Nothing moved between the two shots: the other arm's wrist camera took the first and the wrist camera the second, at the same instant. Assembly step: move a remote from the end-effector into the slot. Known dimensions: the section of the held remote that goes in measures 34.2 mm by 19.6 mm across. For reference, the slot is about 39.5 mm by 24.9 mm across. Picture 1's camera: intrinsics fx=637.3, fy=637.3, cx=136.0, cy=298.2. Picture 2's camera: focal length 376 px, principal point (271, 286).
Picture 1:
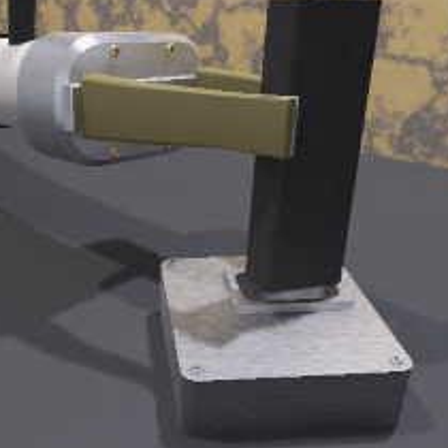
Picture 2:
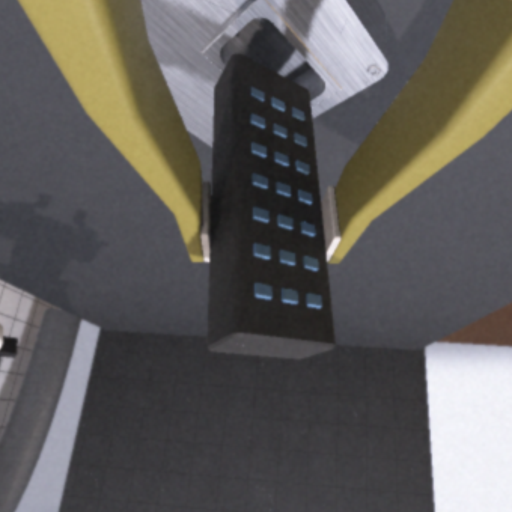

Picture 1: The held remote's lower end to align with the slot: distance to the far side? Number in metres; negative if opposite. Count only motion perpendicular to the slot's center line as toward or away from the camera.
0.0057

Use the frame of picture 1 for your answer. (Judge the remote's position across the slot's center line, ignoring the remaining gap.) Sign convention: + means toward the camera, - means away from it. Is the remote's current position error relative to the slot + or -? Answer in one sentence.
The error is +.

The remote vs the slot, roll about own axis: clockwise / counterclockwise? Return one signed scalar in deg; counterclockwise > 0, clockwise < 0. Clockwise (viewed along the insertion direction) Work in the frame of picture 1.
16

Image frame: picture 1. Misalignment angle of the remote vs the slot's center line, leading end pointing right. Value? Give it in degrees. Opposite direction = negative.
0

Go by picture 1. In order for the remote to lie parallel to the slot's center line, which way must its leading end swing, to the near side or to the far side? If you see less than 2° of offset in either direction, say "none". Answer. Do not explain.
Far side

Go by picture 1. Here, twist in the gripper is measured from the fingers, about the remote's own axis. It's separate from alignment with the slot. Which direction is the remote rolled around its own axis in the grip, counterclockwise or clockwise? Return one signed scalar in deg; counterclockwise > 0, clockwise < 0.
-26
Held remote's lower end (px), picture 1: (292, 280)
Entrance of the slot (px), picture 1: (286, 284)
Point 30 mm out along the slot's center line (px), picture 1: (293, 215)
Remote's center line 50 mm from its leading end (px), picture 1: (306, 154)
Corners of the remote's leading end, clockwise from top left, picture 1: (244, 277), (314, 268), (340, 284), (266, 293)
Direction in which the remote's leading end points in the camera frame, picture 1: [-0.01, 0.92, 0.40]
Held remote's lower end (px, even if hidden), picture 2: (262, 90)
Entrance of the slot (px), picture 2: (274, 72)
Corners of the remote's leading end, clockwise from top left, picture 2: (235, 51), (309, 91), (284, 122), (214, 89)
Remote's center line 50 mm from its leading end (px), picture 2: (266, 197)
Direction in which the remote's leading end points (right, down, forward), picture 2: [-0.04, -0.93, 0.38]
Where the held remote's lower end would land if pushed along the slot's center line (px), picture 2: (263, 81)
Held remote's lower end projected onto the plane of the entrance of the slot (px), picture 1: (290, 291)

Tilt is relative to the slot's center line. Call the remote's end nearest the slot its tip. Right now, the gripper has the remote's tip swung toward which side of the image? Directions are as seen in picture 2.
Left
